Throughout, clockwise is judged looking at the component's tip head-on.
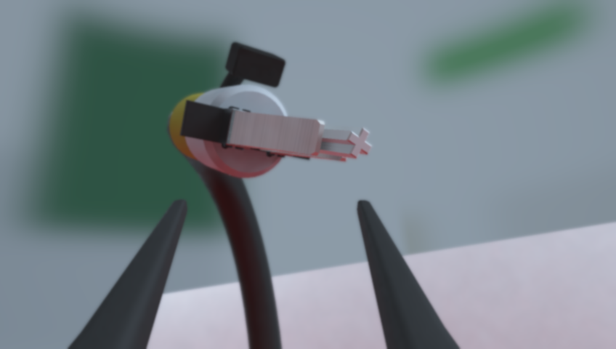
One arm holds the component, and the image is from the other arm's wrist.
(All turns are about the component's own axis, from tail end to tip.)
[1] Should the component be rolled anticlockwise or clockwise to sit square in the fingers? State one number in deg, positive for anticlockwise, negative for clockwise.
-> 19

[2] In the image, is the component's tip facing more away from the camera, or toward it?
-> toward
